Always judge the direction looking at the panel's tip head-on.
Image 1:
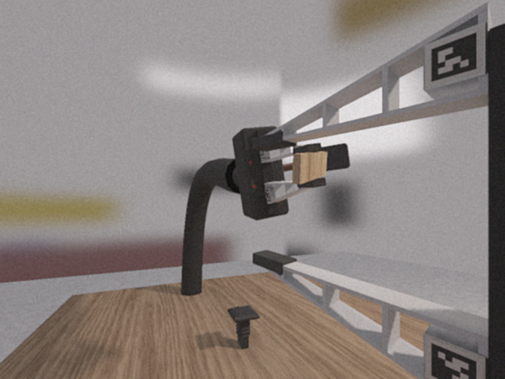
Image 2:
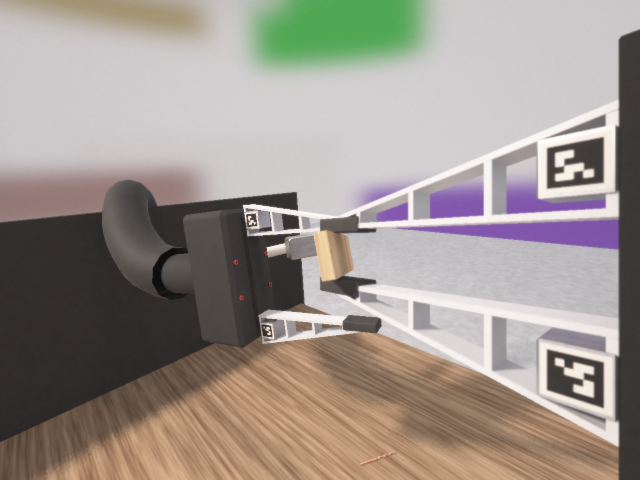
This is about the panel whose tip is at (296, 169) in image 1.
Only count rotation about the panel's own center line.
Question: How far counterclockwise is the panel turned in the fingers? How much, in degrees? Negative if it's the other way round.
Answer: -11.1
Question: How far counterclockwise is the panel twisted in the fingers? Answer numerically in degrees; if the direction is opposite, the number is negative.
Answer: -11.1
